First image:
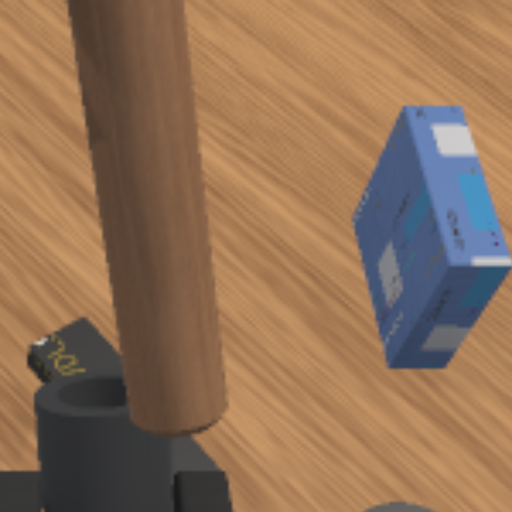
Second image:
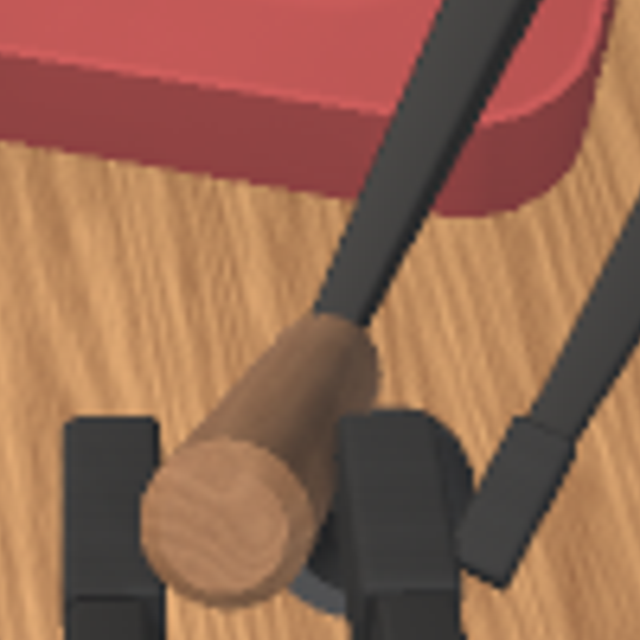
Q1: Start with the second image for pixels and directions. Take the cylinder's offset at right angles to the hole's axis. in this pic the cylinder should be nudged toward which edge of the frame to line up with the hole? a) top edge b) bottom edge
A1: b

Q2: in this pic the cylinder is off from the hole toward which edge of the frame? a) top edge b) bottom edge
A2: a

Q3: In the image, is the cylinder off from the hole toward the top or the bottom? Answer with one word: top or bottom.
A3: top

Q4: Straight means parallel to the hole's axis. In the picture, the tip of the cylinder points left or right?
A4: left

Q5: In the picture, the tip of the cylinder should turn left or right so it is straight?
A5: right

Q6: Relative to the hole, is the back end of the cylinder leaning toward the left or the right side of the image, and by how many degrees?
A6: Toward the right side, 7 degrees

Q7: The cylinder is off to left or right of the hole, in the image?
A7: Left

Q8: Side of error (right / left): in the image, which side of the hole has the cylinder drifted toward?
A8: Left

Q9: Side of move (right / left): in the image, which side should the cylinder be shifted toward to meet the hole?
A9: Right
